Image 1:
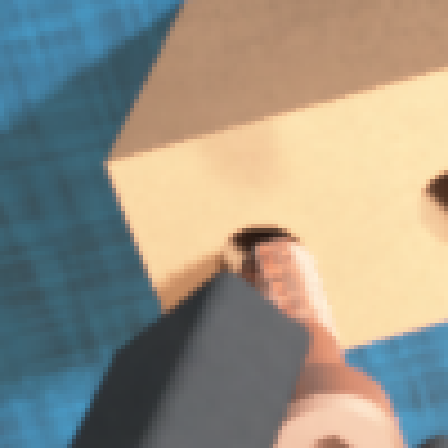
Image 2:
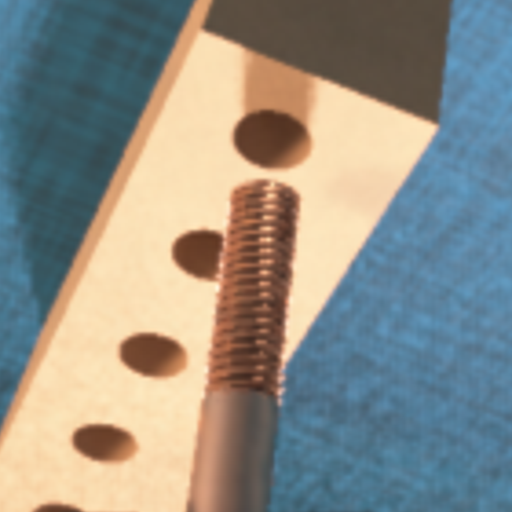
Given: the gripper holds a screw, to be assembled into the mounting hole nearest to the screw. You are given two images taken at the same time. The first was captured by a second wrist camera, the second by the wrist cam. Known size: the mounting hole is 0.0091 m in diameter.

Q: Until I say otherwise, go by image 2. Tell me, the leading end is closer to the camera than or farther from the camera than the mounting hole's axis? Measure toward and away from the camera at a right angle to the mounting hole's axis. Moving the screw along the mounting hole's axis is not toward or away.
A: Farther
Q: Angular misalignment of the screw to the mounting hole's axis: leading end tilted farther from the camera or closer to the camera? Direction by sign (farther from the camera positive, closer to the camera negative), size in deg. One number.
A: -16
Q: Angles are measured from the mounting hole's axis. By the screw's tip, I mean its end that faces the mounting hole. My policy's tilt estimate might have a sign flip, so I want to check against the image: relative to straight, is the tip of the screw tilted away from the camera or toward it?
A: The tip is tilted toward the camera.
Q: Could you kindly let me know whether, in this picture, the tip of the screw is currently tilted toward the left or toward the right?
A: The tip is tilted toward the left.
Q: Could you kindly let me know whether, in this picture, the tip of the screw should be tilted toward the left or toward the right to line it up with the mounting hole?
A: The tip should be tilted toward the right.
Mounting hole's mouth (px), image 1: [262, 264]
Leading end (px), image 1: [276, 277]
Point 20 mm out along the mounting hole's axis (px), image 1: [231, 383]
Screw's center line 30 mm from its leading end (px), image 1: [302, 391]
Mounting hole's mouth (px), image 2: [272, 140]
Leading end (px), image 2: [266, 195]
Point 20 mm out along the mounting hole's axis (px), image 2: [237, 270]
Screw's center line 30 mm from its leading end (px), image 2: [233, 465]
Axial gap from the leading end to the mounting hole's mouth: 5.8 mm
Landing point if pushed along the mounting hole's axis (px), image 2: [275, 160]
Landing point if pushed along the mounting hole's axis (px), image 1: [283, 245]
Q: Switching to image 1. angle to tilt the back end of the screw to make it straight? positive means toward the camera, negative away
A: -16°
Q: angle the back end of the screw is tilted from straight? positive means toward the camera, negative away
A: +16°
